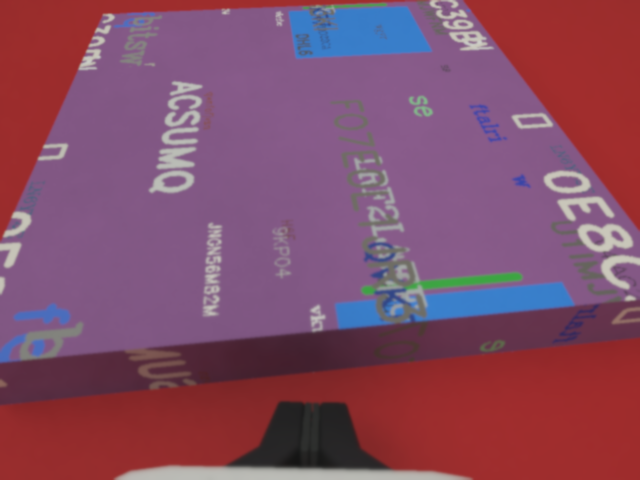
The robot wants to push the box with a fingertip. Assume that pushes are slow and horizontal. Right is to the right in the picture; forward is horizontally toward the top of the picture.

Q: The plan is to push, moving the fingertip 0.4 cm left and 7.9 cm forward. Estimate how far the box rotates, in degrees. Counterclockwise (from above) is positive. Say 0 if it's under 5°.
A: 0

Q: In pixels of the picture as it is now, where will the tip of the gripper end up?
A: (304, 215)

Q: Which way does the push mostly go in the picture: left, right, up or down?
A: up

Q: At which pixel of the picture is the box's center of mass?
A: (305, 136)
